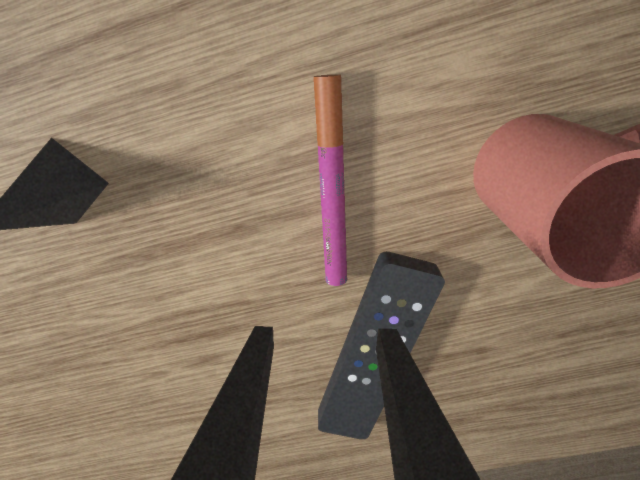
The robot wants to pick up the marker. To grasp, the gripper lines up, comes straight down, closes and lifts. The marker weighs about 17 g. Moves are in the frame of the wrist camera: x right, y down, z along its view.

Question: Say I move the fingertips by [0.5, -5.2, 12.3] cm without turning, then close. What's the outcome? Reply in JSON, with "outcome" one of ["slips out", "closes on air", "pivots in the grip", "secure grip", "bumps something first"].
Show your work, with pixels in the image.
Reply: Open fingertips: [301, 217] and [358, 218]
Their height above the table: 0.7 cm
Way in: clear.
The fingers overlap it by 0.9 cm from their tips.
Width at the pads: 1.5 cm
Once gripped, the pads press on it head-on.
Weight: about 17 g
Center of mass: [332, 189], 2.1 cm horizontally from the middle of where it's gripped
The pads can hold that.
Answer: {"outcome": "secure grip"}

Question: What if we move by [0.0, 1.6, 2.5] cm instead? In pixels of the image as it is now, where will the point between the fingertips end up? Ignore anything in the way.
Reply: [324, 360]

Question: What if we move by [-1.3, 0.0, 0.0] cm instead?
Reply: [291, 337]

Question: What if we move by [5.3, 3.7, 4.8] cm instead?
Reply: [431, 388]

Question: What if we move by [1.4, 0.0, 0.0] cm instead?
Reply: [362, 337]

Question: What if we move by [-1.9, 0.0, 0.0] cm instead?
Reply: [274, 337]

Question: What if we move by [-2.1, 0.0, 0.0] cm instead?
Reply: [269, 337]

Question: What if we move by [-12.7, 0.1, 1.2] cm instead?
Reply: [13, 333]

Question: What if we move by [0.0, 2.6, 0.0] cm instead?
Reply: [325, 407]
